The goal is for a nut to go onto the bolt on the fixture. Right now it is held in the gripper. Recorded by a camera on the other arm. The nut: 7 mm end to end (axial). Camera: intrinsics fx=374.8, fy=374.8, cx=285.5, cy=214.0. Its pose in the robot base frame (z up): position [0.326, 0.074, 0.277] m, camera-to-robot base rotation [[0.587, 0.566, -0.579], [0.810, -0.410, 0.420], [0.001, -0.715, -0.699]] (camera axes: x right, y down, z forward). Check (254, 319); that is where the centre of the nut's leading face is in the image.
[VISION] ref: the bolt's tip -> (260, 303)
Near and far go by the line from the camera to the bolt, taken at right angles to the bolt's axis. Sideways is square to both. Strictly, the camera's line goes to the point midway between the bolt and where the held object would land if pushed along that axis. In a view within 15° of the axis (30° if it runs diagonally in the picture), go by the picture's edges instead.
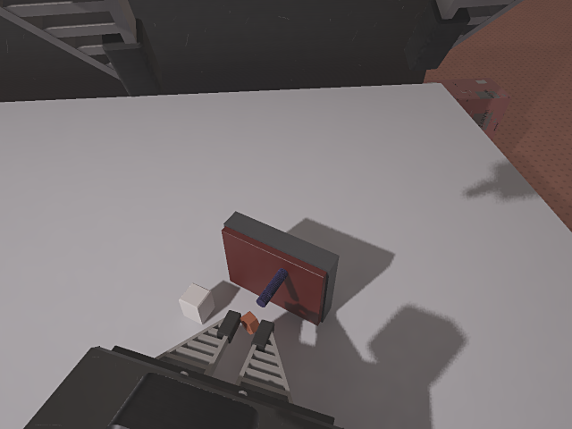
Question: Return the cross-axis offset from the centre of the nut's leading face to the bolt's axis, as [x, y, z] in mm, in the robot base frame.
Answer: [-2.5, -1.1, 0.1]
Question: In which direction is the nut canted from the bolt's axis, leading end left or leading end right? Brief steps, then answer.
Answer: Leading end at (254, 319)
10 mm back along its center line: (242, 329)
If it were straight, that would be at (245, 331)
The difference has a component of 4.2 px left
At about 1.54 px/mm, that's 4.2 / 1.54 = 2.7 mm
Its tail end leans asin(2.7 / 10) = 16° that way, so its leading end points right
Answer: Right
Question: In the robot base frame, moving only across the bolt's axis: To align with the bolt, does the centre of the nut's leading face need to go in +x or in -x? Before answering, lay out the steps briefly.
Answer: Move right ≈ -2.6 mm, along [0.86, 0.38, -0.35]
Move away from the camera ≈ 0.9 mm, along [-0.32, -0.14, -0.94]
x: -2.6 × 0.86 + 0.9 × -0.32 = -2.5 mm
Answer: -x
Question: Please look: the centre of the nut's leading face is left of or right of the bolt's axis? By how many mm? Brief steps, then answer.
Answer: Leading end at (254, 319), bolt at (260, 303)
Gap along the axis ≈ 12.3 mm
Pushed straight on, it lands at (264, 305)
Its miss has a component of 3.9 px right
Scale that way ≈ 1.46 px/mm
Offset = 3.9 / 1.46 = 2.7 mm
Answer: 2.7 mm right
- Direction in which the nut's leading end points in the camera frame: [0.73, -0.47, 0.50]
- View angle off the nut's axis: 73°
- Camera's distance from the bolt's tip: 26.6 cm
